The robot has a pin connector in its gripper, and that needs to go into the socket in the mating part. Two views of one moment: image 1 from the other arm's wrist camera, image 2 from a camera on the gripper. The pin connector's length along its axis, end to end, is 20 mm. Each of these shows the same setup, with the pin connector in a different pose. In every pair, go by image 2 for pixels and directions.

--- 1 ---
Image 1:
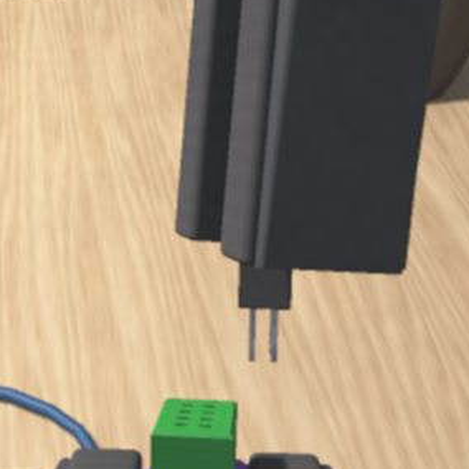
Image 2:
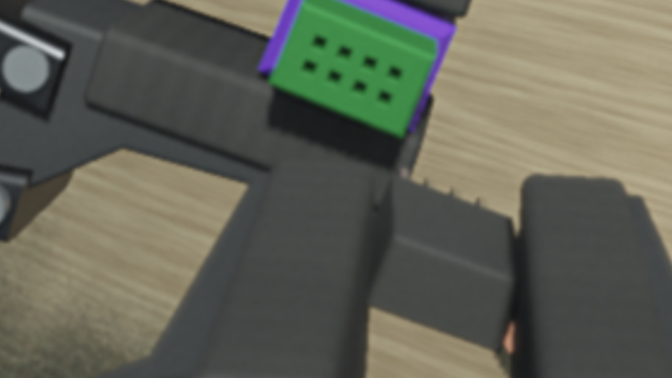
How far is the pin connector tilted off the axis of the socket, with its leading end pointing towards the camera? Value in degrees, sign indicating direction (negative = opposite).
1
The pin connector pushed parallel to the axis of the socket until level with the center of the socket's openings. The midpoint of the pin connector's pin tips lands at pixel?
(436, 183)

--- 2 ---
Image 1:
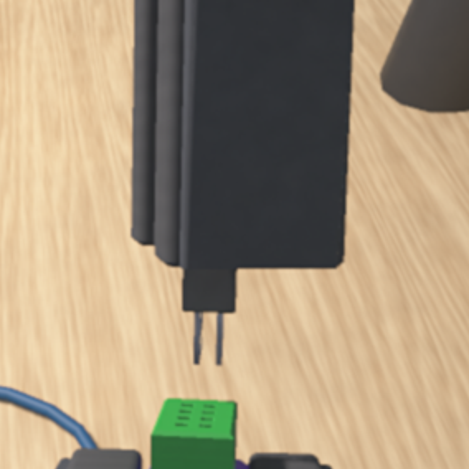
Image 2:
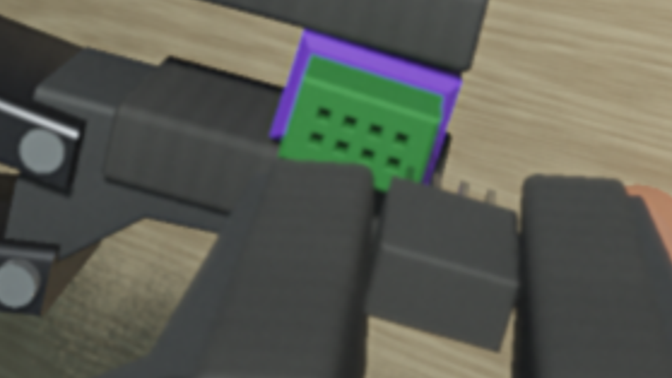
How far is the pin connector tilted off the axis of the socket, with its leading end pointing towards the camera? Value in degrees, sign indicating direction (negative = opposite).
0
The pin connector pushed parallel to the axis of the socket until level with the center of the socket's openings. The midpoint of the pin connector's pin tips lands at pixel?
(447, 175)

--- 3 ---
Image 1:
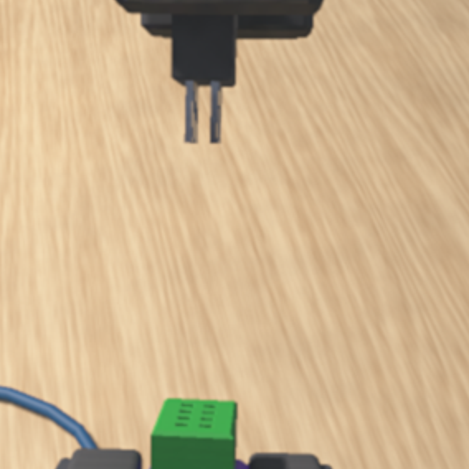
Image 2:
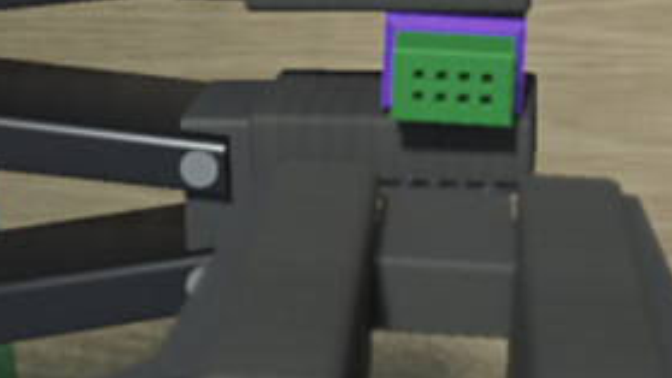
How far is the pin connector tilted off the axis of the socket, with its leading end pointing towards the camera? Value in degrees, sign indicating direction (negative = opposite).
0
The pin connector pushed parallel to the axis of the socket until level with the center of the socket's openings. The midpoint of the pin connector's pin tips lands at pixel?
(452, 88)

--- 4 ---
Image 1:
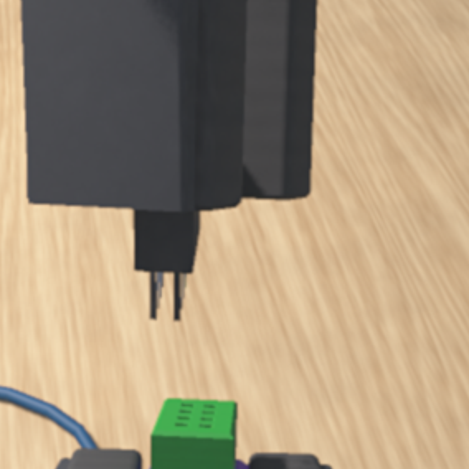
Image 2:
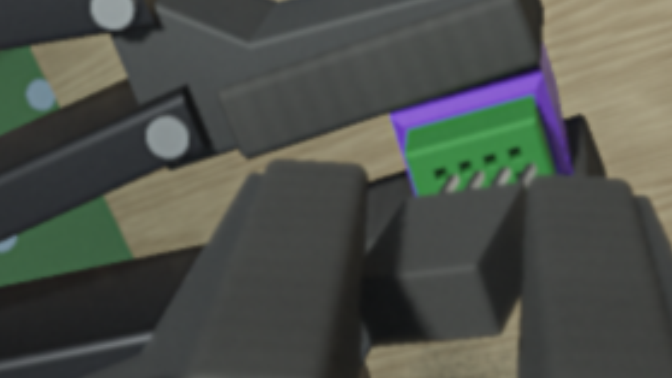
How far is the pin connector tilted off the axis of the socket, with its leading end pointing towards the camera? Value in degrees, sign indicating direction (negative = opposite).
6
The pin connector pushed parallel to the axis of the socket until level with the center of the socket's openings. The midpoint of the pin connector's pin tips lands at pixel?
(494, 137)

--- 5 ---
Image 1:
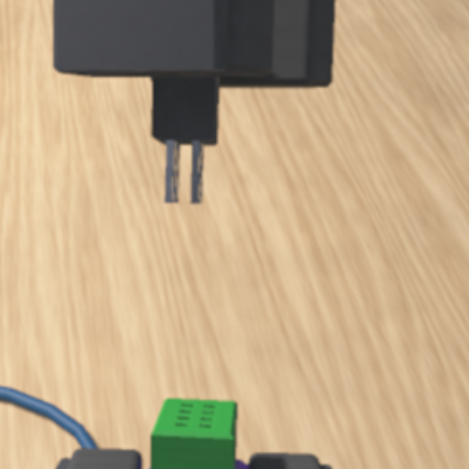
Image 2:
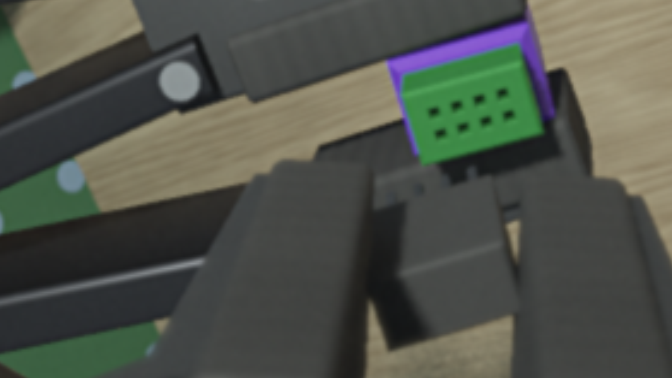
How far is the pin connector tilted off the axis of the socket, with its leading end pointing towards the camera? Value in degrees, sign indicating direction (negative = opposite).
-1
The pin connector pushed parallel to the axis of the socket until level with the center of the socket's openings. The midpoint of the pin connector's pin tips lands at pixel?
(439, 109)
